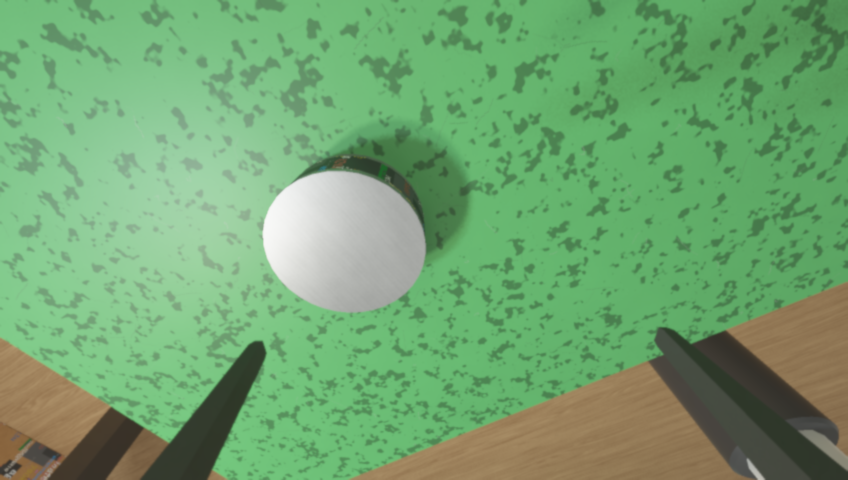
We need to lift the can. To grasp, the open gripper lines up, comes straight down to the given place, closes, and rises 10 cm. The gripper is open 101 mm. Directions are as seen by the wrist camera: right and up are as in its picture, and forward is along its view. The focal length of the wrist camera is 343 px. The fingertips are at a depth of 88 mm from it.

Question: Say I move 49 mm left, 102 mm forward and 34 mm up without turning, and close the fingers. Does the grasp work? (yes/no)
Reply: yes
